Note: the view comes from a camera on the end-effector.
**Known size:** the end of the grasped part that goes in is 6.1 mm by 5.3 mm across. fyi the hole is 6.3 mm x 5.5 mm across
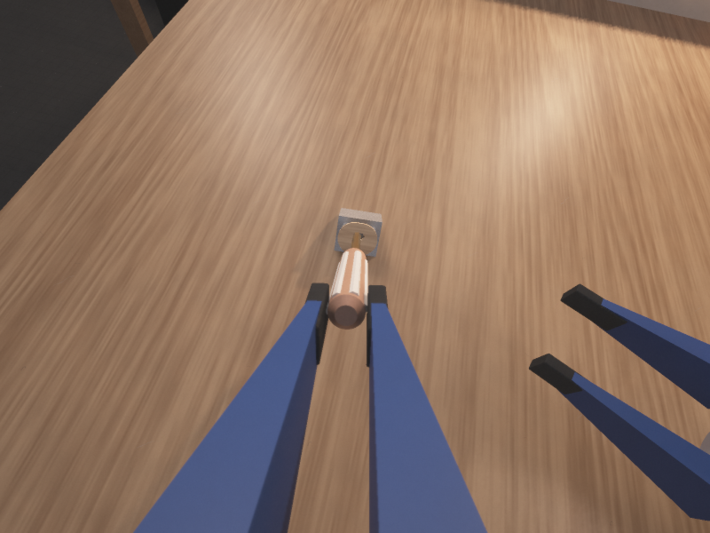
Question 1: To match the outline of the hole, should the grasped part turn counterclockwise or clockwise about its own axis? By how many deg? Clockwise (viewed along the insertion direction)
Hard to tell from this view: somewhere between 34° clockwise and 2° counterclockwise. A closer look or another angle would help.
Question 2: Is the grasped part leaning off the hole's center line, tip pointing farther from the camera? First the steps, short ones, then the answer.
Tip at (357, 235)
50 mm back along its center line: (354, 252)
If it were straight, that would be at (354, 261)
The difference has a component of 8.2 px closer to the camera
At about 1.5 px/mm, that's 8.2 / 1.5 = 5.5 mm
Its back end leans asin(5.5 / 50) = 6° that way, so its tip points farther from the camera
=> Yes
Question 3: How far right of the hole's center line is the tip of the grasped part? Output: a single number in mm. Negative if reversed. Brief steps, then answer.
Tip at (357, 235), hole at (360, 236)
Gap along the axis ≈ 35.7 mm
Pushed straight in, it lands at (358, 222)
Its miss has a component of 3.1 px left
Scale that way ≈ 1.16 px/mm
Offset = 3.1 / 1.16 = 2.7 mm
=> -2.7
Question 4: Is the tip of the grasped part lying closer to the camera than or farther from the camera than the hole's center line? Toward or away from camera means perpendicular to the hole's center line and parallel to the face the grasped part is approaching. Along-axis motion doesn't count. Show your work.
Tip at (357, 235), hole at (360, 236)
Gap along the axis ≈ 35.7 mm
Pushed straight in, it lands at (358, 222)
Its miss has a component of 14.2 px closer to the camera
Scale that way ≈ 1.12 px/mm
Offset = 14.2 / 1.12 = 12.7 mm
=> Closer
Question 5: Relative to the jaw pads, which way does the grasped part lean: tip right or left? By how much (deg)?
0°
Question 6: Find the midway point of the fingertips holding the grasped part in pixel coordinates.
(348, 300)
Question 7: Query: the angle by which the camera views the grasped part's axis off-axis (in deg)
12
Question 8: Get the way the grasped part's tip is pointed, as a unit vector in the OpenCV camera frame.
[0.05, -0.30, 0.95]
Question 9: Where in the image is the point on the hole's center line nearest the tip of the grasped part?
(359, 251)
